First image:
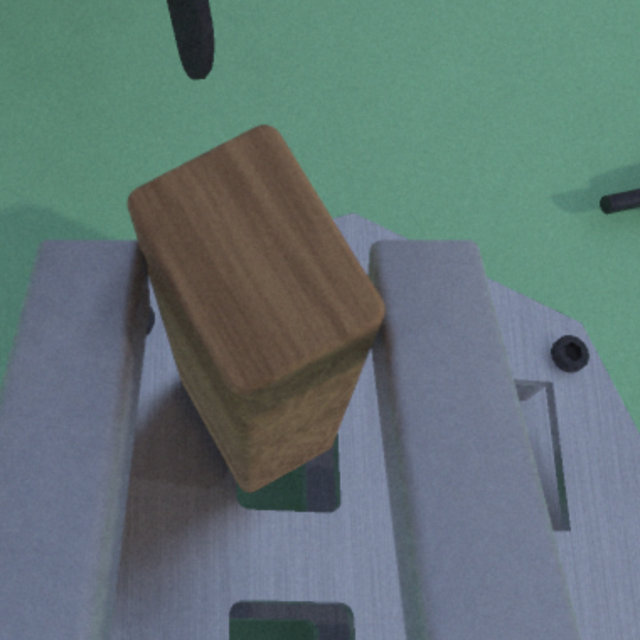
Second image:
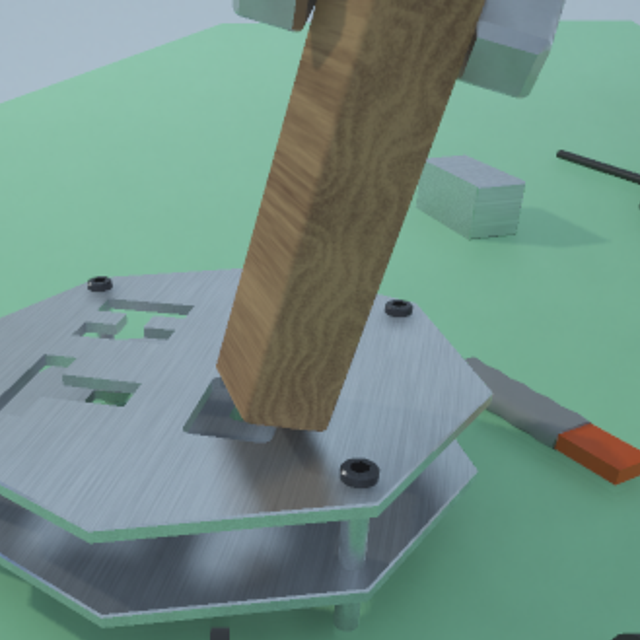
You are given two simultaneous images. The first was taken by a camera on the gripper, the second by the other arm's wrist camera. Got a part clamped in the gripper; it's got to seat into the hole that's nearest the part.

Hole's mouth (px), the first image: (287, 439)
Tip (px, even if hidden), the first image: (255, 407)
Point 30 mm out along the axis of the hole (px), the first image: (344, 380)
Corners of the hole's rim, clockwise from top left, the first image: (235, 366), (335, 373), (341, 513), (236, 509)
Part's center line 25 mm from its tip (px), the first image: (255, 374)
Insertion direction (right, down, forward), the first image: [-0.25, 0.39, 0.89]
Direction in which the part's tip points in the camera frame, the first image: [0.00, 0.28, 0.96]
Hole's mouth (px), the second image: (240, 407)
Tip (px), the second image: (268, 398)
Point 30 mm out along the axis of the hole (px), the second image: (238, 261)
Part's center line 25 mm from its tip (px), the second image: (308, 273)
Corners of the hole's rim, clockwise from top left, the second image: (214, 375), (295, 384), (269, 444), (179, 432)
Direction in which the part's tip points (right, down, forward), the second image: [-0.25, 0.83, 0.50]
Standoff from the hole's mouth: 4.8 mm
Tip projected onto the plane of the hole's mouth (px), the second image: (268, 419)
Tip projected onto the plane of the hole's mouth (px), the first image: (248, 416)
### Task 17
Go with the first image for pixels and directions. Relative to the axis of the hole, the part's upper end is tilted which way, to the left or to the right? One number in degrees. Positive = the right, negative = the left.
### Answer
-14
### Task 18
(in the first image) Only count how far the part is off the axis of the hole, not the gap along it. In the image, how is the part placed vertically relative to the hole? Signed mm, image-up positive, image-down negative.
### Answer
+3.4 mm
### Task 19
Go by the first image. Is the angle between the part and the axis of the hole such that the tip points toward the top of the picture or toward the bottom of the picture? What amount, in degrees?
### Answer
8 degrees up
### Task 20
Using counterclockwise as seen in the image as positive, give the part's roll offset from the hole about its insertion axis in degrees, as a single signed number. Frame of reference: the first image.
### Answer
29
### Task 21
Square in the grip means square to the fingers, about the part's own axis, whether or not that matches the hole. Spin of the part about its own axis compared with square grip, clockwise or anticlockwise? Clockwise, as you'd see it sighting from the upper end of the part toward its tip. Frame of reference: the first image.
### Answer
Anticlockwise
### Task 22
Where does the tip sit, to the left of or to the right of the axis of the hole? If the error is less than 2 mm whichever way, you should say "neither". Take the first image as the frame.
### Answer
Left
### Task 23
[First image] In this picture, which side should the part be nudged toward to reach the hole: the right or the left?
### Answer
It should be nudged toward the right.
